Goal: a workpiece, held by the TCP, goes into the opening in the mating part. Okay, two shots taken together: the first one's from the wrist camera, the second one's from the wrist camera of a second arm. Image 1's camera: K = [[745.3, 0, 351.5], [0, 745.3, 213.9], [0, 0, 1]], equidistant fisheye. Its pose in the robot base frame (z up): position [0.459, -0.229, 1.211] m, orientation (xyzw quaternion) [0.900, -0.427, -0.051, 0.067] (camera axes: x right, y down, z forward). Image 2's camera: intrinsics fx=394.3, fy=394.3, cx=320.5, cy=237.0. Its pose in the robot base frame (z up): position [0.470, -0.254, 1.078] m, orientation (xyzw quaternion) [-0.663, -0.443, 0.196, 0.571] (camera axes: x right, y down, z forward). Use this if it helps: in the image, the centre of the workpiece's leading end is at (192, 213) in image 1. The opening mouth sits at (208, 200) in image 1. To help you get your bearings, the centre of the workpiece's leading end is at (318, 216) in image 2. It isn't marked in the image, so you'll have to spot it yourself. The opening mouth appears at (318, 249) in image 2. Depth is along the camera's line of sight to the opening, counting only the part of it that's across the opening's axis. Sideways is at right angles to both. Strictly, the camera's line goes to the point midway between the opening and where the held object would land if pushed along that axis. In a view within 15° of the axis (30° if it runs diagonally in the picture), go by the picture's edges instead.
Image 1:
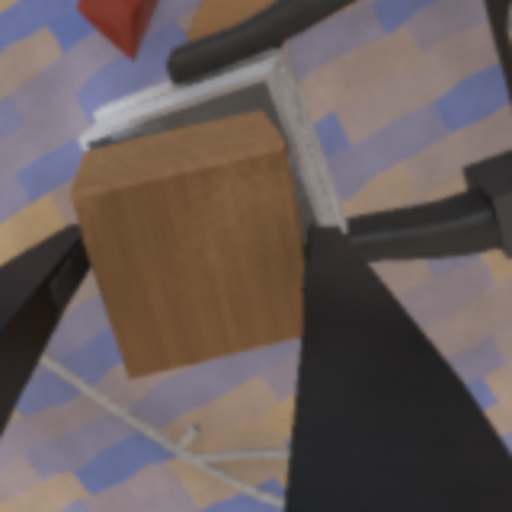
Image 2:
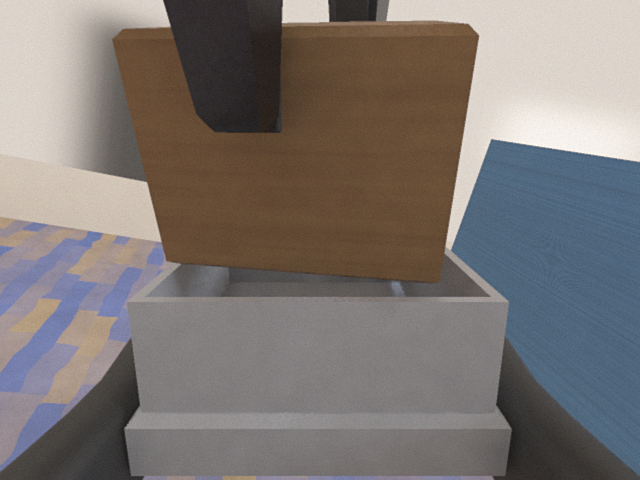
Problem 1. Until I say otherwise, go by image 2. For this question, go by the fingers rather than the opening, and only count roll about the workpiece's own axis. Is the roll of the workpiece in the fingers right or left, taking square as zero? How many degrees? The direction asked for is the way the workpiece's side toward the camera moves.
9 deg right

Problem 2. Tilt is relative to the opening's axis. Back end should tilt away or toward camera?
away

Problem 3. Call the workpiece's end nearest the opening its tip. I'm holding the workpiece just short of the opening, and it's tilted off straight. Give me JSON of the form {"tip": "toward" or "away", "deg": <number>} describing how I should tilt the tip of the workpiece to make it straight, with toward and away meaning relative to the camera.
{"tip": "toward", "deg": 15}

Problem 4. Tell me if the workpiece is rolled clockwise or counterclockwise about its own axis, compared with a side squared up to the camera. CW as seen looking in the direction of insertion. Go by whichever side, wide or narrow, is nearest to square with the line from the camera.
Clockwise

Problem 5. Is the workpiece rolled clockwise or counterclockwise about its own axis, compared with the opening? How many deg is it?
9 deg clockwise

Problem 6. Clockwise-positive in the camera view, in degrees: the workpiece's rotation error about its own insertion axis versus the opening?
9°

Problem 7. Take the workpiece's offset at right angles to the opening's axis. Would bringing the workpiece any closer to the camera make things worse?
No

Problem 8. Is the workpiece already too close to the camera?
No
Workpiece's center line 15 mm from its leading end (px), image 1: (196, 239)
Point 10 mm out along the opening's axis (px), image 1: (200, 219)
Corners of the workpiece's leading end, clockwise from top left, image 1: (89, 153), (257, 114), (288, 268), (133, 306)
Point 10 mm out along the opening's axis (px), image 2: (318, 190)
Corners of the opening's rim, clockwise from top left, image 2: (144, 296), (225, 223), (412, 223), (491, 296)
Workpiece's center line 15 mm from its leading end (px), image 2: (317, 129)
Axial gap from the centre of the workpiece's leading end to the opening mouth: 5.1 mm
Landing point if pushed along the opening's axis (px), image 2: (318, 244)
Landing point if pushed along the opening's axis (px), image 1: (196, 204)

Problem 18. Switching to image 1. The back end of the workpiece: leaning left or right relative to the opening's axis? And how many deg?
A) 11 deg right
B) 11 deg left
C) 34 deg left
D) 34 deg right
A

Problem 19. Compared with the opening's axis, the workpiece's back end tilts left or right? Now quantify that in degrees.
11 deg right
